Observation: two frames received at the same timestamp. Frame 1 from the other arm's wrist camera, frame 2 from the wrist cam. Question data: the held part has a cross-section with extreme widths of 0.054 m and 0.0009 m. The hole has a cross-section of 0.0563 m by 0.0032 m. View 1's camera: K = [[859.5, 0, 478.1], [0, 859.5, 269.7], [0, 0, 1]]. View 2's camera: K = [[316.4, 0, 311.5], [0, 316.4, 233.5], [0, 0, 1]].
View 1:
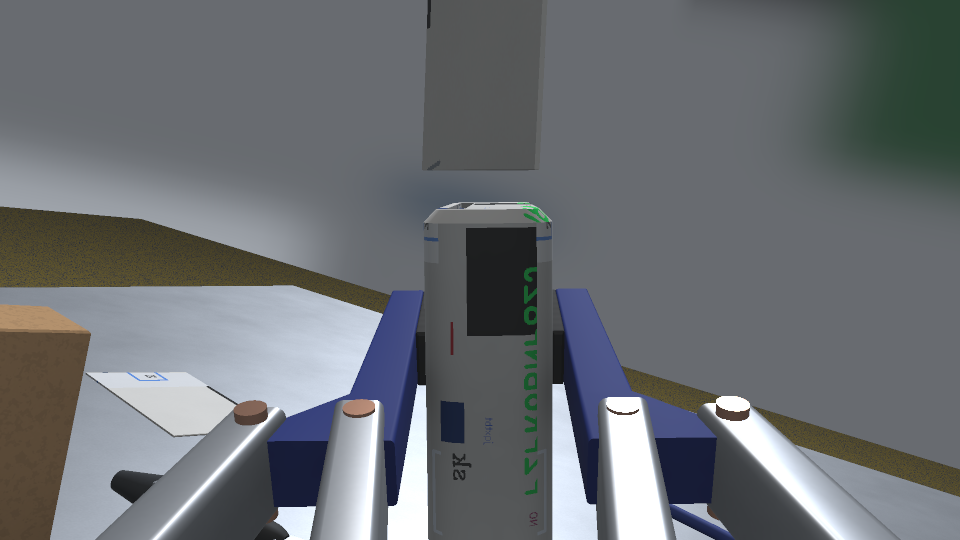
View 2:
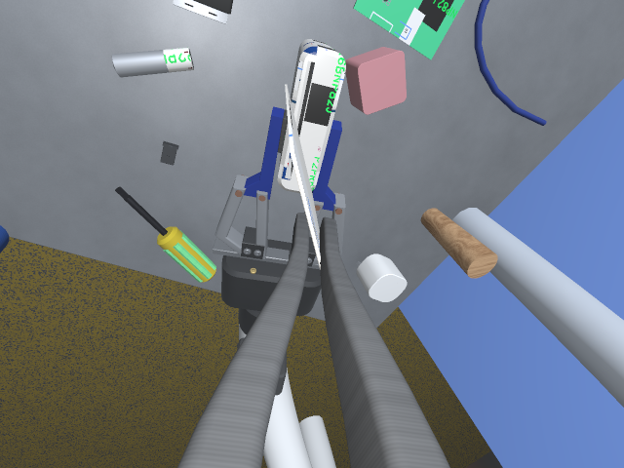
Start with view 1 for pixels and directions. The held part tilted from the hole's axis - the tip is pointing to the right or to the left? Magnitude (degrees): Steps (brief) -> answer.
Tip at [471, 170]
20 mm back along its center line: [476, 63]
If it were straight, that would be at [470, 63]
The difference has a component of 5.3 px to the right
At about 5.29 px/mm, that's 5.3 / 5.29 = 1.0 mm
Its back end leans asin(1.0 / 20) = 3° that way, so its tip points to the left
Answer: 3 deg left

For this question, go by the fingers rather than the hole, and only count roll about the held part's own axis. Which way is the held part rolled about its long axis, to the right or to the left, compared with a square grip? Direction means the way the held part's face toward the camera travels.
Right

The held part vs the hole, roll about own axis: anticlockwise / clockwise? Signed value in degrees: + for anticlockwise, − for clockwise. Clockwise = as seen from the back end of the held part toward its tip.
25

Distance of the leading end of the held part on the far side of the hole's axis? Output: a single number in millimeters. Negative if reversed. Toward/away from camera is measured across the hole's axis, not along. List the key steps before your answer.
View 1: tip at [471, 170], hole at [463, 205]
View 2: tip at [299, 144], hole at [298, 125]
Let g be the gap along the axis, d the offset away from view 1's camera, and s the offset to the right in view 1
s ≈ 1.8 mm
In view 1 it looks 6.6 mm out along the axis: 1.0 g + 0.02 d = 6.6
In view 2 it looks 8.3 mm out along the axis: 0.25 g - 0.95 d + 0.16 s = 8.3
Solving: g = 6.7 mm, d = -6.7 mm
Answer: -6.7
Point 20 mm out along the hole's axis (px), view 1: [461, 103]
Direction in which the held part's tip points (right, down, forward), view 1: [-0.04, 0.99, 0.10]
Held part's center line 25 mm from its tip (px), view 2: [303, 164]
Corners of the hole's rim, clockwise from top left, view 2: [308, 60], [315, 62], [290, 179], [284, 178]
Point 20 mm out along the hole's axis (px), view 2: [298, 138]
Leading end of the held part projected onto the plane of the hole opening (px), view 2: [299, 140]
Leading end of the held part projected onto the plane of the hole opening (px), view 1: [472, 205]

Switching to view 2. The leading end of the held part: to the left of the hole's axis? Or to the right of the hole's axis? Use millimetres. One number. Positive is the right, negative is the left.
0.6

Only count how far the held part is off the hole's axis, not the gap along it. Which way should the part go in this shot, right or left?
It should go left.
